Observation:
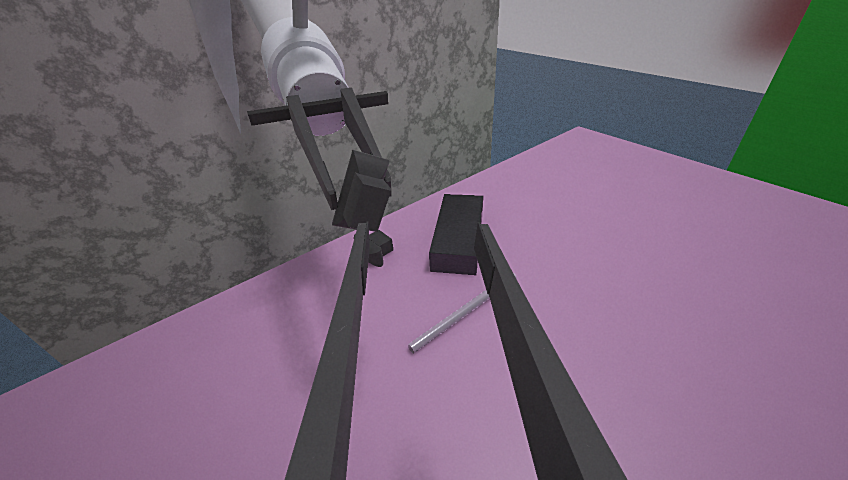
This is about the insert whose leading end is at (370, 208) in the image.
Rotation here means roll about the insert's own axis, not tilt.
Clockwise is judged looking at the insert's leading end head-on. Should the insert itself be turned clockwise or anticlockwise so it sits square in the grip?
anticlockwise

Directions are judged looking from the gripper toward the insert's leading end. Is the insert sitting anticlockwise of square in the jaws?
yes

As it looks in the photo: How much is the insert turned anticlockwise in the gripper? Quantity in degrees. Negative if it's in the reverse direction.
-26

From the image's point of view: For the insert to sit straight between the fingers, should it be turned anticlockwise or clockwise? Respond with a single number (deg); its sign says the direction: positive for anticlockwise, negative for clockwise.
+26
